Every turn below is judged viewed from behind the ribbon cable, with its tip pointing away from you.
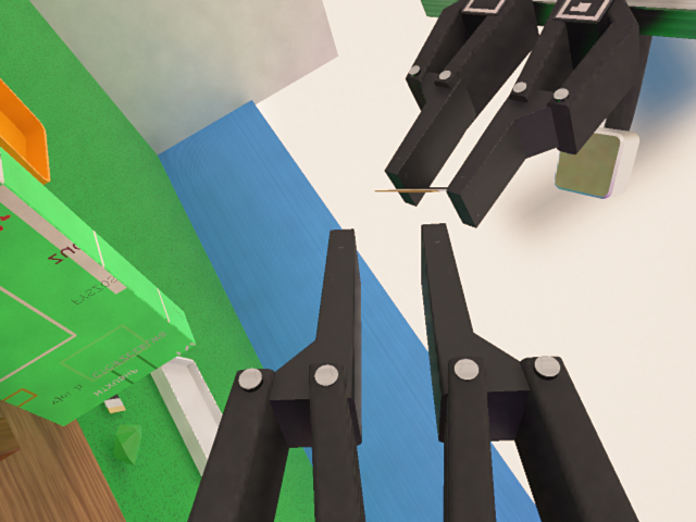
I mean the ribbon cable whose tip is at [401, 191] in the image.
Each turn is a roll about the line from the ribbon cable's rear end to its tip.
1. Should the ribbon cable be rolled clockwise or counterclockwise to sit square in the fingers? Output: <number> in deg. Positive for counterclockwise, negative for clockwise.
15.1
